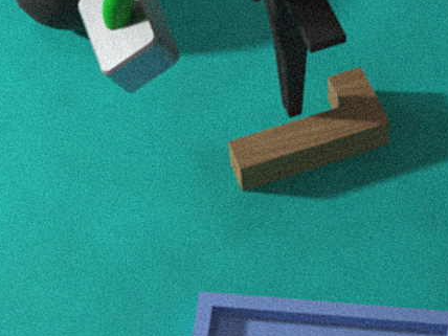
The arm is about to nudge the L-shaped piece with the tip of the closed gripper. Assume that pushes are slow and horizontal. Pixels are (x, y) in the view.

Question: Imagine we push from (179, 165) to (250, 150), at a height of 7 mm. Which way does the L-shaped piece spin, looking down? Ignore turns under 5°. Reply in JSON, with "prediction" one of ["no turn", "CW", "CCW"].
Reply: {"prediction": "no turn"}
